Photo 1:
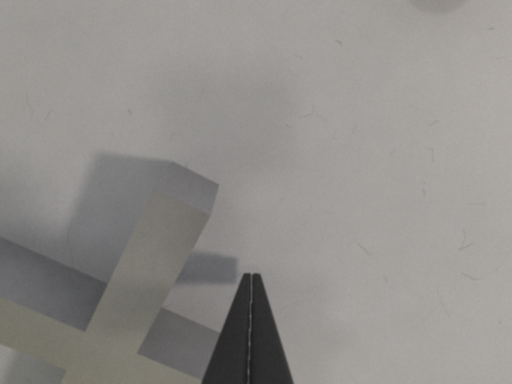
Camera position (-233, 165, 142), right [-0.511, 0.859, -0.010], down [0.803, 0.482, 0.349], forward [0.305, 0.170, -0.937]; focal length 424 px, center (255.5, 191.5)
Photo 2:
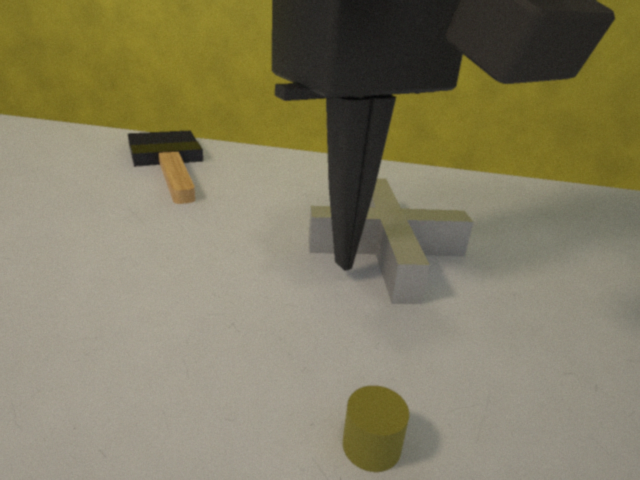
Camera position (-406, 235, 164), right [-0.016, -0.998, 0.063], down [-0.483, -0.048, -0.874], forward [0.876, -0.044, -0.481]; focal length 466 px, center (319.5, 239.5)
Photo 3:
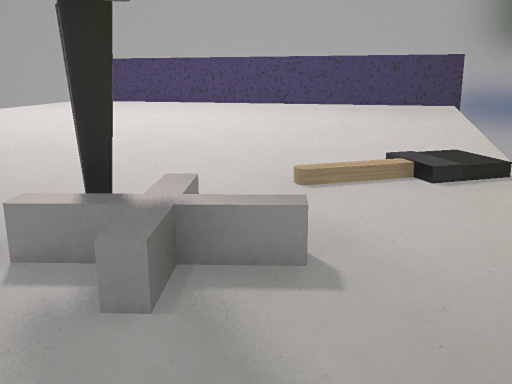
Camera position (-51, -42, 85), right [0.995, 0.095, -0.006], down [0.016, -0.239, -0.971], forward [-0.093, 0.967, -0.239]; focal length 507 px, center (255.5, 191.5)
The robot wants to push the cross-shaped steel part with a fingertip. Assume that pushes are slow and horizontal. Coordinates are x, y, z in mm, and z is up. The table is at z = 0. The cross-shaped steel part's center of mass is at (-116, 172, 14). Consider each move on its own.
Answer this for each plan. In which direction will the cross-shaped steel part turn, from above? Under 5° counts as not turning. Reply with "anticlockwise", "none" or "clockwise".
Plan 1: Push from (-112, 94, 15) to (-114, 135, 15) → none
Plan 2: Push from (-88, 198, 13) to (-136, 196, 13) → anticlockwise
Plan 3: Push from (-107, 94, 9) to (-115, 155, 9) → none
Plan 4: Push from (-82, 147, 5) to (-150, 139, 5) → clockwise
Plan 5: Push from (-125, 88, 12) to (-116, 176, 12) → none
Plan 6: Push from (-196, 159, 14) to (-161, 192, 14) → clockwise
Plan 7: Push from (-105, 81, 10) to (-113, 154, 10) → none
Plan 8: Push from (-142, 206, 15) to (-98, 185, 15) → clockwise
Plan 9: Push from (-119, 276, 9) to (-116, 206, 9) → none
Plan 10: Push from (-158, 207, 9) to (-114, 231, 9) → clockwise
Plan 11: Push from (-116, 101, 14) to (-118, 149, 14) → none
